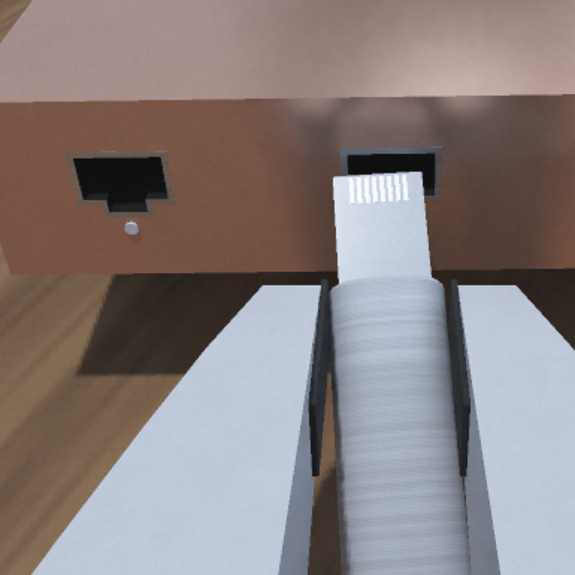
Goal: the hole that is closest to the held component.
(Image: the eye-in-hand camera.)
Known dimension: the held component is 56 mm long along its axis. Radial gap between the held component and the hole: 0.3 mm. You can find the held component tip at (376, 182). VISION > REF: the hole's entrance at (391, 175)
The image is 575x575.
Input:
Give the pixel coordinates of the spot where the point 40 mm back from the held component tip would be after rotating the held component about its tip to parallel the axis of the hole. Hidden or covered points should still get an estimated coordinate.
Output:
(372, 411)
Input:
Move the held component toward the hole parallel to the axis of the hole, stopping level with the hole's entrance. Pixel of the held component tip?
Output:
(377, 160)
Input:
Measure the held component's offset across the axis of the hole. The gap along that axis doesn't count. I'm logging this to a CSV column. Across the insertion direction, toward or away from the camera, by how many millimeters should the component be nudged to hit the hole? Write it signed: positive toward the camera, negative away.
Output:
-2.5
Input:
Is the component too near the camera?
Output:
Yes
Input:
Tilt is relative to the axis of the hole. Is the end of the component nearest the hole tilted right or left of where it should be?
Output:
left
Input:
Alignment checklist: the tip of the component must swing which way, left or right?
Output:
right
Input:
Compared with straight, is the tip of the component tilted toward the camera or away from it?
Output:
The tip is tilted 33° toward the camera.
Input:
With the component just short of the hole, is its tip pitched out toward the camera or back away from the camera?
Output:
Out toward the camera
